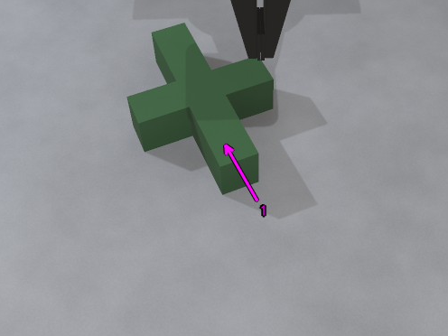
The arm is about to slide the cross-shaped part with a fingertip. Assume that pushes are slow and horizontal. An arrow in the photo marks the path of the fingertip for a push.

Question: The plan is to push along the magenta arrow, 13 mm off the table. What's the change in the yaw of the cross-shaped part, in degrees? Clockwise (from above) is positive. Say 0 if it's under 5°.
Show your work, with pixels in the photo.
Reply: The push goes from (256, 200) to (225, 145).
In the photo, it goes mostly up.
The center of mass is at (202, 102).
The push's line passes through the center of mass.
Pushing up, through the center of mass, slides it with almost no turn.
Answer: 0
